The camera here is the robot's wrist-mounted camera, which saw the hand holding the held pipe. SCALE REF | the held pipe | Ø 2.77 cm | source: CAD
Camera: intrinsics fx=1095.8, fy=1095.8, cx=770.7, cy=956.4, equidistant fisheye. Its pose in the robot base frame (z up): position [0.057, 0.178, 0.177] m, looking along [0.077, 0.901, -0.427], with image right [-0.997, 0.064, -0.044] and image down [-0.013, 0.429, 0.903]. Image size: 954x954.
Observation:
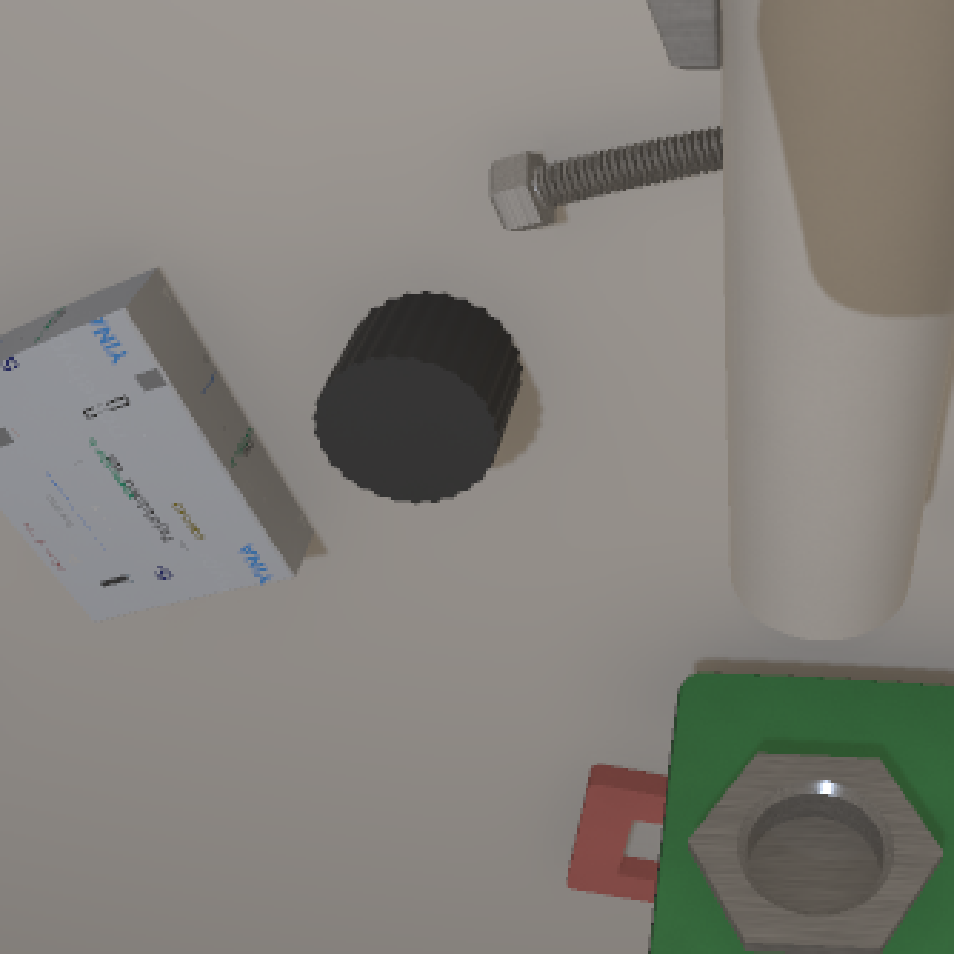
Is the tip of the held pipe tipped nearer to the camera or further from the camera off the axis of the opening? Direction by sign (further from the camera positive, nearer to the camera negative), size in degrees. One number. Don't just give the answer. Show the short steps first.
Tip at (820, 570)
50 mm back along its center line: (841, 306)
If it were straight, that would be at (839, 291)
The difference has a component of 13.6 px nearer to the camera
At about 3.94 px/mm, that's 13.6 / 3.94 = 3.5 mm
Its back end leans asin(3.5 / 50) = 4° that way, so its tip points further from the camera
Answer: 4

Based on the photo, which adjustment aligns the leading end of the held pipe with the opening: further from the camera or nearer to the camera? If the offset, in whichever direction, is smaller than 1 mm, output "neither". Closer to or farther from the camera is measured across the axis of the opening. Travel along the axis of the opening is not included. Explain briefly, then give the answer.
Tip at (820, 570), opening at (816, 845)
Gap along the axis ≈ 76.8 mm
Pushed straight in, it lands at (802, 831)
Its miss has a component of 13.1 px further from the camera
Scale that way ≈ 4.04 px/mm
Offset = 13.1 / 4.04 = 3.2 mm
Answer: Nearer

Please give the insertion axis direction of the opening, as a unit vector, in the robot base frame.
[0.08, 1.00, 0.00]

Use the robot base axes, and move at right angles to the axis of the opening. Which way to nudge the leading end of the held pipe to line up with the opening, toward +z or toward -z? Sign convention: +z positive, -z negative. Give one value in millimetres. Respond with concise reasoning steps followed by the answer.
Move to the right ≈ 3.1 mm, along [-1.00, 0.08, 0.04]
Move further from the camera ≈ -3.2 mm, along [-0.04, 0.00, -1.00]
z: 3.1 × 0.04 + -3.2 × -1.0 = 3.3 mm
Answer: 3.3

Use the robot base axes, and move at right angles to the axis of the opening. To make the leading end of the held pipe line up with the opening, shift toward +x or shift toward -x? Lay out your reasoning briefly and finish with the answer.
Move to the right ≈ 3.1 mm, along [-1.00, 0.08, 0.04]
Move further from the camera ≈ -3.2 mm, along [-0.04, 0.00, -1.00]
x: 3.1 × -1.0 + -3.2 × -0.04 = -3.0 mm
Answer: -x

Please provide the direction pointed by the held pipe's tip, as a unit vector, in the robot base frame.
[0.08, 0.99, -0.07]

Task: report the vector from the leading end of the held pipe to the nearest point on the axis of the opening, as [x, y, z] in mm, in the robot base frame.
[-2.9, 0.2, 3.4]
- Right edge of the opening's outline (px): (885, 851)
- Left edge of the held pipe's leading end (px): (731, 563)
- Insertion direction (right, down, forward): [-0.01, 0.43, 0.90]
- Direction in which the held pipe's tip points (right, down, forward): [-0.01, 0.36, 0.93]
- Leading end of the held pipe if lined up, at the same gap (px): (839, 586)
